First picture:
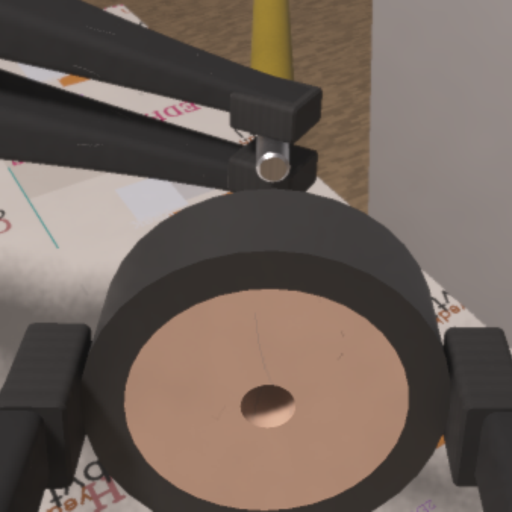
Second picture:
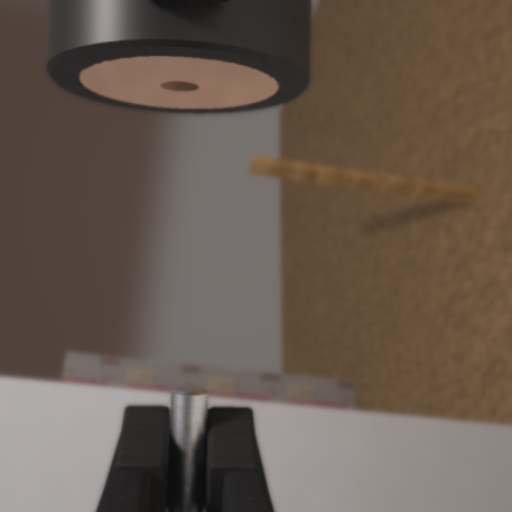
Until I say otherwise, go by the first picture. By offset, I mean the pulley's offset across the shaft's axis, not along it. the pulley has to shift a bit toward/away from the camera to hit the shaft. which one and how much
away, 3.5 mm
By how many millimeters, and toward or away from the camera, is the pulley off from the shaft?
3.5 mm toward the camera.
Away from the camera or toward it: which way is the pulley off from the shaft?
toward
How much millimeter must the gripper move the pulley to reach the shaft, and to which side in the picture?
0.6 mm to the right
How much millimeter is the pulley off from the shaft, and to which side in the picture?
0.6 mm to the left
